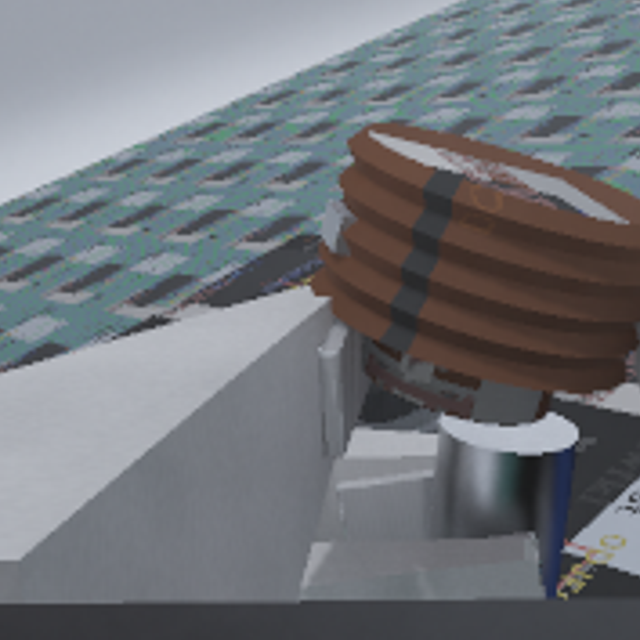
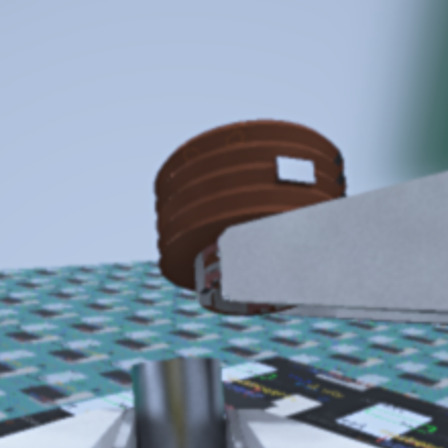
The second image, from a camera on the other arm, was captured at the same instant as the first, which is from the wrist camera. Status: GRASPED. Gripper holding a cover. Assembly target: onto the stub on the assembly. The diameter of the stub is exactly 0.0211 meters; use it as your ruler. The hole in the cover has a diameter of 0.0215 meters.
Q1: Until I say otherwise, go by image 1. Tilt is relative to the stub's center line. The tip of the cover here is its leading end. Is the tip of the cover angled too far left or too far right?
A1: Too far left
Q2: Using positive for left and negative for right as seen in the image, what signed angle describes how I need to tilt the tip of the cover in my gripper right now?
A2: -10.6°
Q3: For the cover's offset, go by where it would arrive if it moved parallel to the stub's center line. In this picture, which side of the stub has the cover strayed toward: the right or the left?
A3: It has strayed toward the left.
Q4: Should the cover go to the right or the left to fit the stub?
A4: It should go to the right.
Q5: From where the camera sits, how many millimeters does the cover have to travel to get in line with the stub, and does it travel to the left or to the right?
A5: 9 mm, to the right
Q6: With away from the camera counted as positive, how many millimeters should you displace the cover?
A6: 19 mm
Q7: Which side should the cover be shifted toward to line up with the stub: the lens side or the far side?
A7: the far side
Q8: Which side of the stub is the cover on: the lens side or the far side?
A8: the lens side
